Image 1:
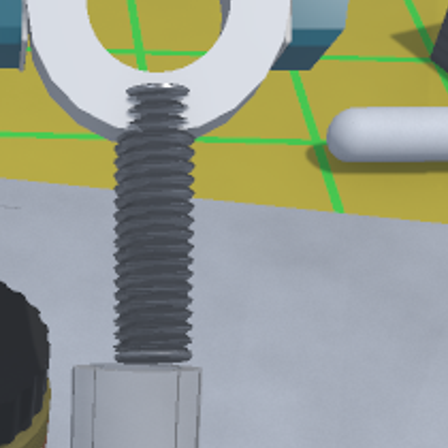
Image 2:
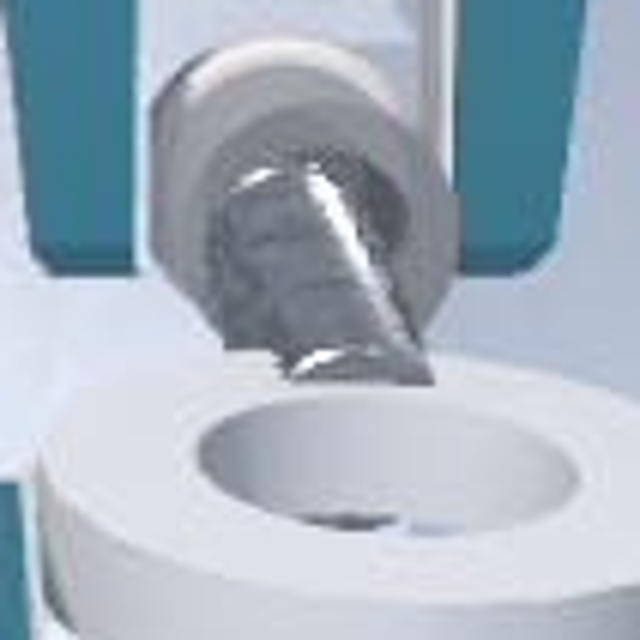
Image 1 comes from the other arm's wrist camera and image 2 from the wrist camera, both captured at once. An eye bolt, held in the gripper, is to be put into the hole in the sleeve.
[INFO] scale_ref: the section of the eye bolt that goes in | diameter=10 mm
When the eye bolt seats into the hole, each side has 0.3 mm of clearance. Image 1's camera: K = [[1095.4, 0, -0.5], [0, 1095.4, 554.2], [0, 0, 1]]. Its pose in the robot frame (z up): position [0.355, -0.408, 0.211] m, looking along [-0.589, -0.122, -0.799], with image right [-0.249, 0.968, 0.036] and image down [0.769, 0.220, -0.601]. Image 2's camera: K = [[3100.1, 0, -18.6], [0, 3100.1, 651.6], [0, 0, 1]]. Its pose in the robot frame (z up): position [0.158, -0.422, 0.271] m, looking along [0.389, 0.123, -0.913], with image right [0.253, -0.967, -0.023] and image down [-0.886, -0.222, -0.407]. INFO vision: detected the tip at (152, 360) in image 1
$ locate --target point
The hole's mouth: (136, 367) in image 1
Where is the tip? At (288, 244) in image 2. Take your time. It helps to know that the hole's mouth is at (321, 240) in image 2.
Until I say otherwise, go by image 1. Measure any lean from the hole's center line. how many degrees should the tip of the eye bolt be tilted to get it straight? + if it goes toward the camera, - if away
-8.9°
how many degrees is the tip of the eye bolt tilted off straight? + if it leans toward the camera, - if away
+8.9°
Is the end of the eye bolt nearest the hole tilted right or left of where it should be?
right
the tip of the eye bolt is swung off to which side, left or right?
right
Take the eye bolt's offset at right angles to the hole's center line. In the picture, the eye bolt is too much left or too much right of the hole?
Too much right
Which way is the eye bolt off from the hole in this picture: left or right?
right
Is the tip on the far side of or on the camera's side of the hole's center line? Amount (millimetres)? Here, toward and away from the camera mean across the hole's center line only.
0 mm
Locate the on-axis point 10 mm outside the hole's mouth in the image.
(140, 284)
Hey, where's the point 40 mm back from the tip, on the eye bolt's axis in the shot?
(155, 25)
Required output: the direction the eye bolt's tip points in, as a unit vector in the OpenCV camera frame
[0.00, 1.00, 0.07]
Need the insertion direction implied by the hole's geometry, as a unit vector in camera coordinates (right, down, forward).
[-0.01, 0.97, 0.23]
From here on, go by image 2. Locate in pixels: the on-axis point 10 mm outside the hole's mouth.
(340, 267)
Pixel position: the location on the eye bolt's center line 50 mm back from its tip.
(404, 596)
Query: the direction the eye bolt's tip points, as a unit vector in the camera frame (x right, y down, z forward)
[-0.01, -0.42, 0.91]
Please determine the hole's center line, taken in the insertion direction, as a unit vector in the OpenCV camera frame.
[0.00, -0.27, 0.96]
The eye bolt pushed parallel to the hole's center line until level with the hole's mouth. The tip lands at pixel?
(287, 242)
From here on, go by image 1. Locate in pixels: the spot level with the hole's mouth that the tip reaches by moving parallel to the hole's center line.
(152, 367)
